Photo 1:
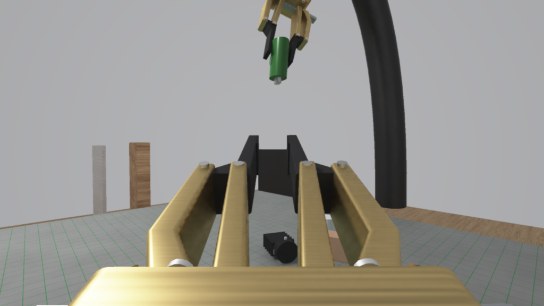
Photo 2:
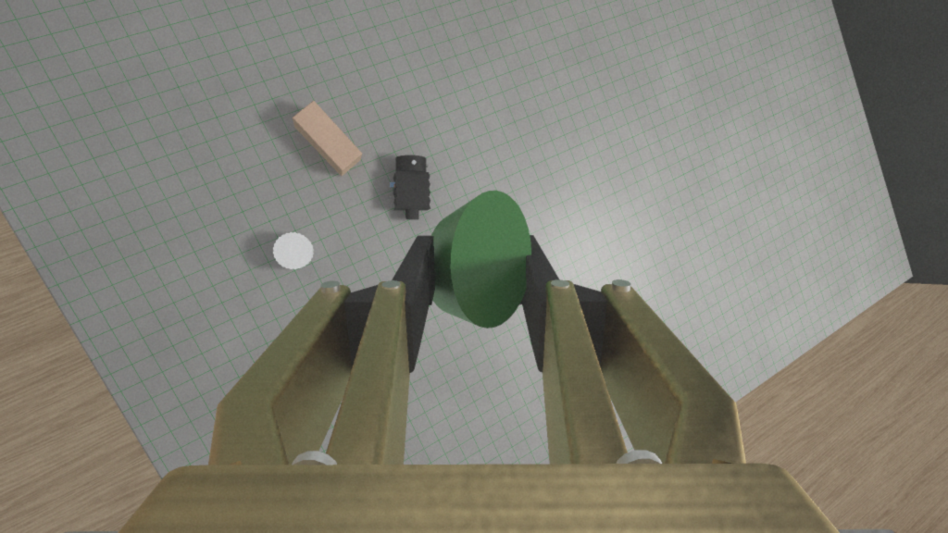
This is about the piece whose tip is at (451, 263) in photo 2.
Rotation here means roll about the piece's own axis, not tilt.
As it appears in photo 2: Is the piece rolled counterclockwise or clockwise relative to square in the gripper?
Clockwise
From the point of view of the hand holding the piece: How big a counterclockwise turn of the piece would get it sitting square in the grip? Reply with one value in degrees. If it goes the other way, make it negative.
+4
